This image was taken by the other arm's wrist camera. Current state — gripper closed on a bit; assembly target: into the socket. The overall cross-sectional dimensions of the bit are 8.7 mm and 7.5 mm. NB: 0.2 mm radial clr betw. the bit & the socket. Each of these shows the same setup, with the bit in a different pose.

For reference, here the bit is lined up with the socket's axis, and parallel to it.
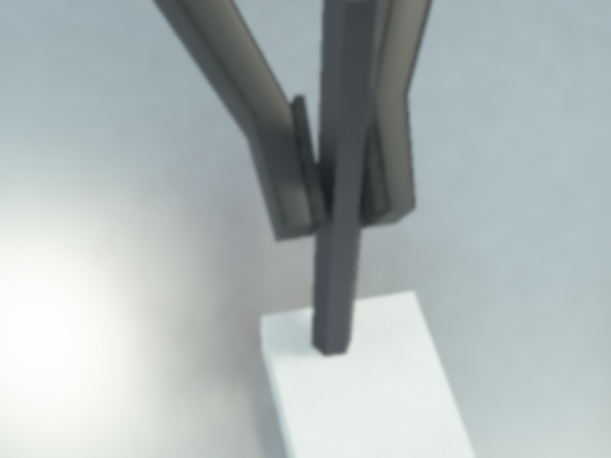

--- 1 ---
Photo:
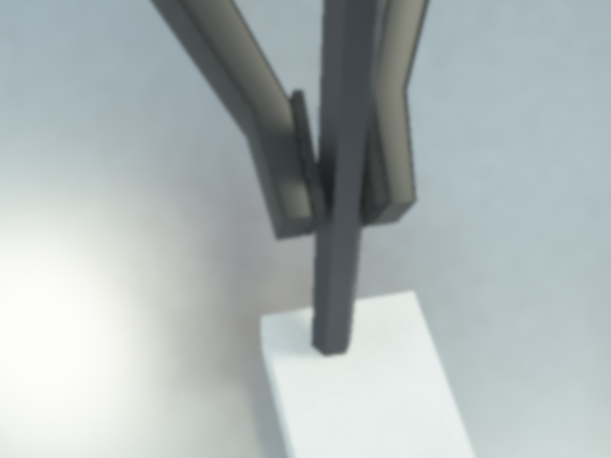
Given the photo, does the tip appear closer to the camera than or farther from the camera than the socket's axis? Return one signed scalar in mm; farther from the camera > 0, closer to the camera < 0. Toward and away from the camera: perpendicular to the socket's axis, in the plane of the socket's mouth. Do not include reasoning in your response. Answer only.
-0.1
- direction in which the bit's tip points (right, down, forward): [-0.04, 0.56, 0.83]
